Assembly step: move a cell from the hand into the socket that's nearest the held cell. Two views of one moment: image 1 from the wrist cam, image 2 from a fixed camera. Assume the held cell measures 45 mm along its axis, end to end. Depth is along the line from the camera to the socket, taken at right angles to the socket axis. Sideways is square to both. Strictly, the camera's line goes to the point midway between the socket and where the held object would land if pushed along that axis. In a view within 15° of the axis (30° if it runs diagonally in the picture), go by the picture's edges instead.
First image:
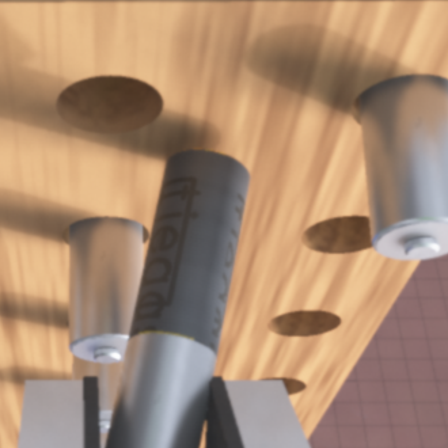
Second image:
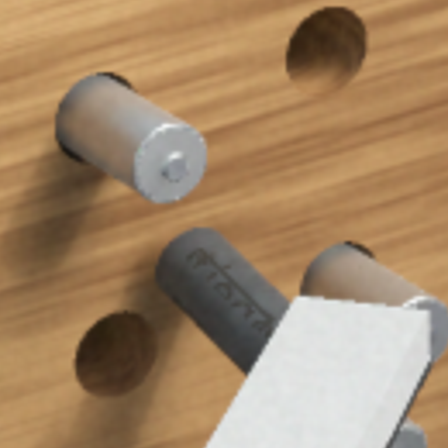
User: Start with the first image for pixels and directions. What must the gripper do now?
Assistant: Swing the cell's back end 12.0° to the right, pivoting on its tip. Move the cell 1.14 cm to the left and 1.08 cm toward the viewer. Then slide it straight in.
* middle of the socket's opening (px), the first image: (109, 105)
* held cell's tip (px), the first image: (208, 169)
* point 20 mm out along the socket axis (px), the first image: (111, 264)
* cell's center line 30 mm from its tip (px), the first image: (162, 397)
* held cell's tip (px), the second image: (188, 259)
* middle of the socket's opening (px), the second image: (116, 355)
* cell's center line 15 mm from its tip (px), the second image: (253, 324)
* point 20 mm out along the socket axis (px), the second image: (200, 417)
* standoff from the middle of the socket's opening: 0.28 cm
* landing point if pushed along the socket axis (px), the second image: (176, 251)
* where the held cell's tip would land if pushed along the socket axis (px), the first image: (207, 149)
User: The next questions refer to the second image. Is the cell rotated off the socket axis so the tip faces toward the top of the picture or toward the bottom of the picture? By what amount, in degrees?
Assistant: up, 8.6°
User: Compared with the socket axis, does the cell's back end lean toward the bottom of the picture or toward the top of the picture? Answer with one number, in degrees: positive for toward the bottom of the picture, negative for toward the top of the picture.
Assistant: +8.6
